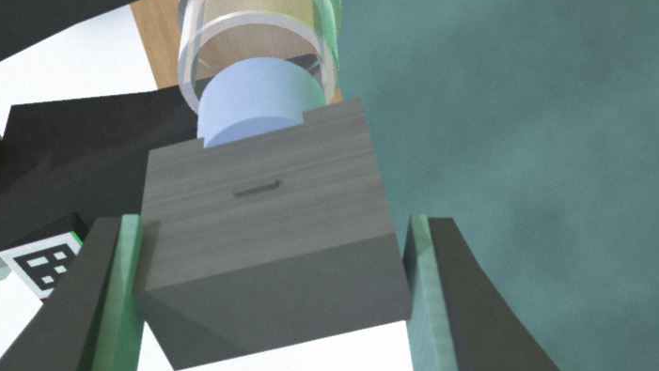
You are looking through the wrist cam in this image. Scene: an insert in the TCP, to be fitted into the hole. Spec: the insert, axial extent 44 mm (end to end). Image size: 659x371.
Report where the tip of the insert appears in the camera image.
[262, 110]
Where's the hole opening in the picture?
[258, 79]
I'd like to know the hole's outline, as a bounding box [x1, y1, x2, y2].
[190, 23, 325, 128]
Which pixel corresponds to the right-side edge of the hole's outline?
[325, 80]
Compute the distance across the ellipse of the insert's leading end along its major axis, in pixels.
121 px
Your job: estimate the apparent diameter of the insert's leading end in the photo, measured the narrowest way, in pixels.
100 px
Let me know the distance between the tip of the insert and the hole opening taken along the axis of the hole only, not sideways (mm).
4 mm
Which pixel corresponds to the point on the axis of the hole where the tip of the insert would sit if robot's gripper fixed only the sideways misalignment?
[257, 96]
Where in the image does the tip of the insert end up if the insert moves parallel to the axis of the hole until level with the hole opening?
[263, 93]
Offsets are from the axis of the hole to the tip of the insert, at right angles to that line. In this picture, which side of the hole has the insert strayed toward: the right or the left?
It has strayed toward the right.
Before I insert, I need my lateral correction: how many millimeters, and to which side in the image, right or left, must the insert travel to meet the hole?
1 mm, left
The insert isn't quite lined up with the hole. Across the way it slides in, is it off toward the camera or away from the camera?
away
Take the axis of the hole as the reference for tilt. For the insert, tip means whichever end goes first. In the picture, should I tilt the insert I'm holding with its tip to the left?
No
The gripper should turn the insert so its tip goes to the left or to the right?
So the tip goes to the right.
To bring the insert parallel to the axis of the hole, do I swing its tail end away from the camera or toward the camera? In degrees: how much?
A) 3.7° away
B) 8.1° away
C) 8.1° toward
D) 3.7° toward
B
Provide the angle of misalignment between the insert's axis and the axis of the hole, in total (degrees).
8.6°
